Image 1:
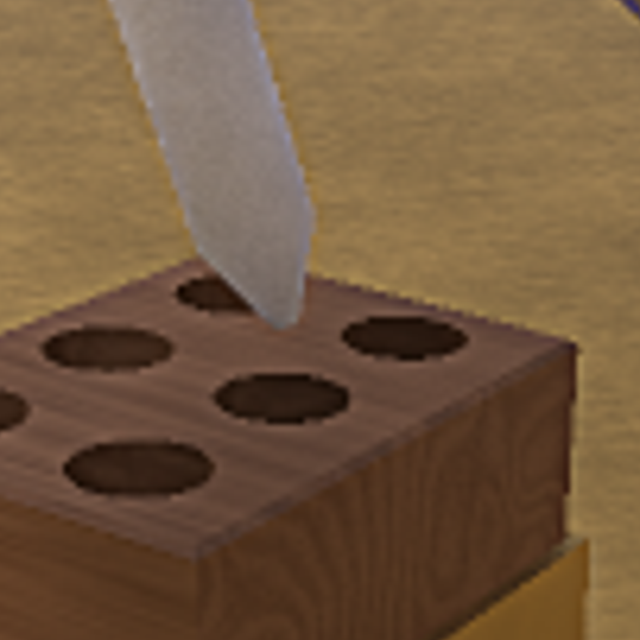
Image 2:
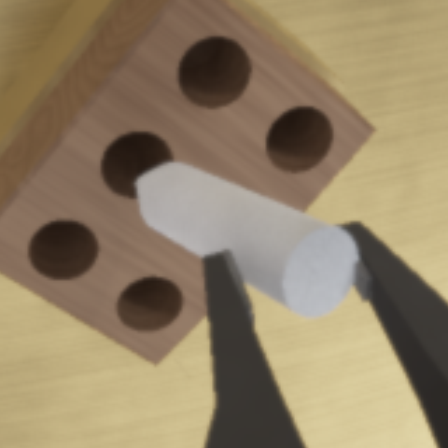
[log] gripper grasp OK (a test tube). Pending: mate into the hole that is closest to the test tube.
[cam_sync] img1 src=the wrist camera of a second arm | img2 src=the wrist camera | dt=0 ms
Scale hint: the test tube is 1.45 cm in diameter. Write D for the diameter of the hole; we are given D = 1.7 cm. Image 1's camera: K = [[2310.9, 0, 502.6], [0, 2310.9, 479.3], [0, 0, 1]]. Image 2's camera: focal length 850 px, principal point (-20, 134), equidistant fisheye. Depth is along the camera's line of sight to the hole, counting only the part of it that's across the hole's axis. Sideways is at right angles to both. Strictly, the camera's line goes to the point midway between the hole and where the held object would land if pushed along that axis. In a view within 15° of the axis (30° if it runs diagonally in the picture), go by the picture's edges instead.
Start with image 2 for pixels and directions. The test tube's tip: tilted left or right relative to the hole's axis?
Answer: Left

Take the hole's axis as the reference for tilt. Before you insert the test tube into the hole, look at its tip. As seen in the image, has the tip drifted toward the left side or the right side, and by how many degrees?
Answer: The left side, 20 degrees

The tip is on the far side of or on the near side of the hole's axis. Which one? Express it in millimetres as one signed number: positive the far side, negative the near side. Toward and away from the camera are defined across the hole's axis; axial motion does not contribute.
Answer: -0.5

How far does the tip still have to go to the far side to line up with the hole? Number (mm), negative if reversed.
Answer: 0.5

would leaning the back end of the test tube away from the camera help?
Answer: yes

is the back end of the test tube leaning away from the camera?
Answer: no
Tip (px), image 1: (284, 320)
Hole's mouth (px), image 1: (282, 397)
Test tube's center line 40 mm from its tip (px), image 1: (188, 26)
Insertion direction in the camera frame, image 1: [-0.05, 0.92, 0.40]
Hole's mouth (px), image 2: (137, 165)
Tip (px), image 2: (143, 183)
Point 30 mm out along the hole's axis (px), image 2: (159, 230)
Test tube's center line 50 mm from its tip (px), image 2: (273, 248)
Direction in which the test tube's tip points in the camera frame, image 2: [-0.26, -0.16, 0.95]
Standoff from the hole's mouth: 10.3 mm
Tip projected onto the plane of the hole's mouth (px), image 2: (136, 163)
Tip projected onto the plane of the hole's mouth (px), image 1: (283, 399)

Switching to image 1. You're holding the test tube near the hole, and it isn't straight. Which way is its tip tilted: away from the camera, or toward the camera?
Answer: away

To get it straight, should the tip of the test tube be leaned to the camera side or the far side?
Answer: Lean it 13° to the camera side.
